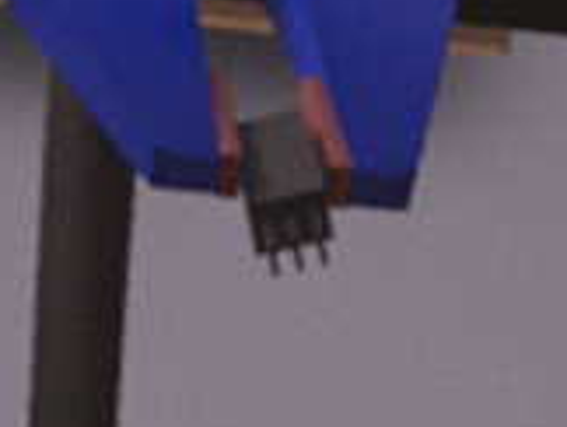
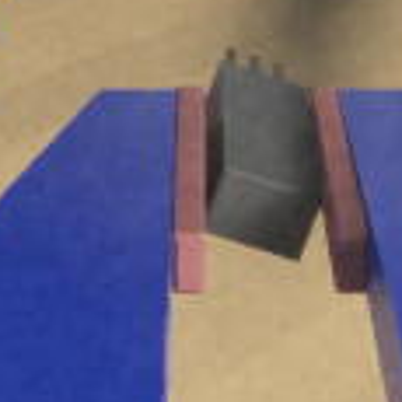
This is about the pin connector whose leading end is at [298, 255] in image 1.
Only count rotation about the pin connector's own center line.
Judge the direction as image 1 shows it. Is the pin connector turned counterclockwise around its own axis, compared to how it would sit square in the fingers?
Yes
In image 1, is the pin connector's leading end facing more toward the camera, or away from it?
Toward
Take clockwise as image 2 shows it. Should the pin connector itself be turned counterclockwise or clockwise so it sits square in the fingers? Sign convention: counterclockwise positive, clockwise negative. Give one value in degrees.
+19.4
